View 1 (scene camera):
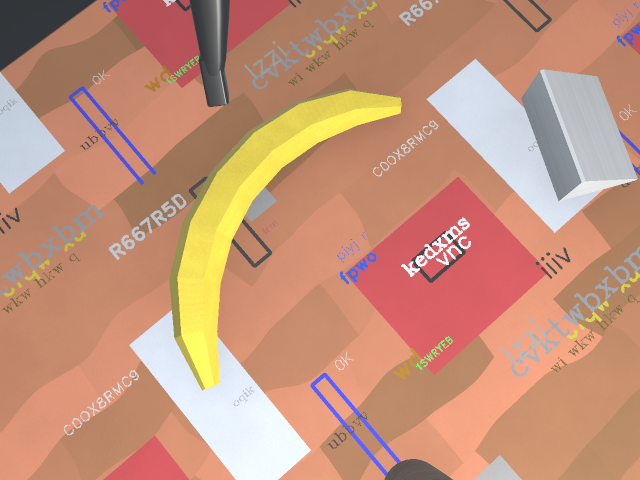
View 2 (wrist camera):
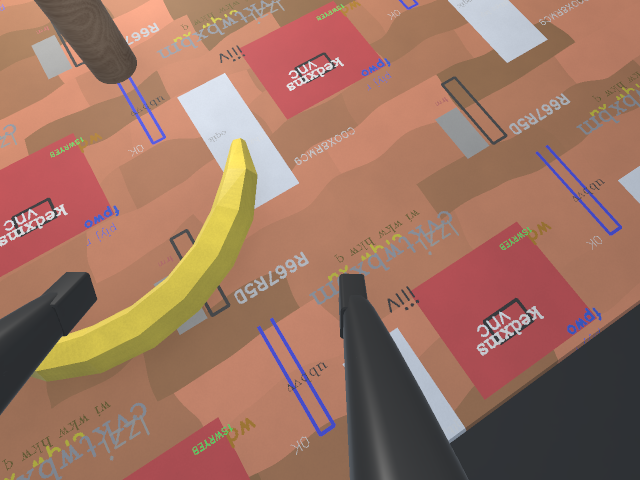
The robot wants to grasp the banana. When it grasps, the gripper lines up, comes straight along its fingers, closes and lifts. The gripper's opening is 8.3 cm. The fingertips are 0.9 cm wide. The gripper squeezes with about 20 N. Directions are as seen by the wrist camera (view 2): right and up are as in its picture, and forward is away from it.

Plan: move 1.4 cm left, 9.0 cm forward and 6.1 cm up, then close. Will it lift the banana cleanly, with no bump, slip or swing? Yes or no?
No
